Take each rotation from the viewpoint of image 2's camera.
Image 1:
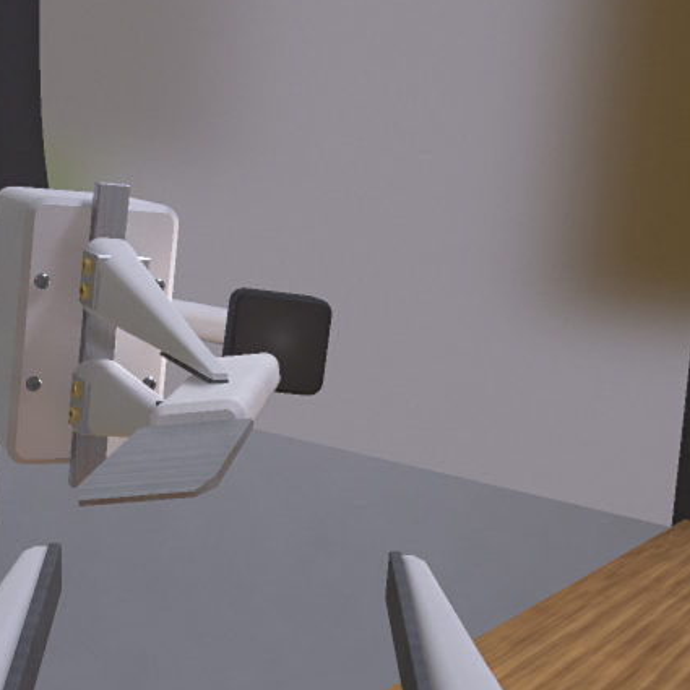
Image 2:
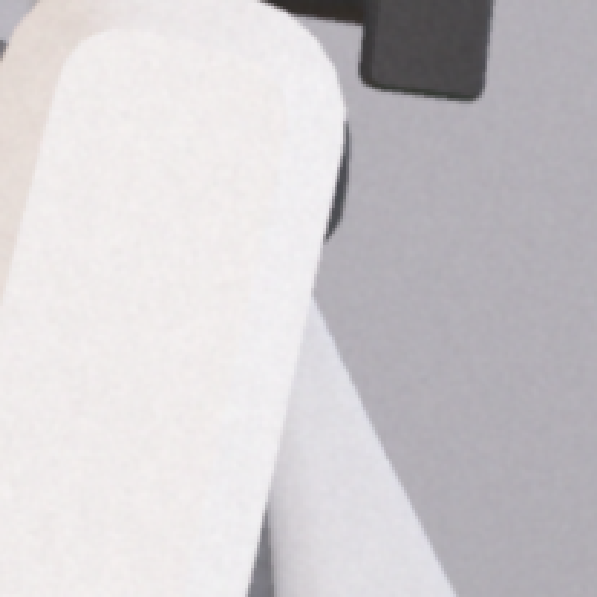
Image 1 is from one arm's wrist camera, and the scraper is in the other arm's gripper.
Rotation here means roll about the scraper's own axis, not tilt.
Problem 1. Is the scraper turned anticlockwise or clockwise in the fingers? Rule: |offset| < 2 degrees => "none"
Clockwise
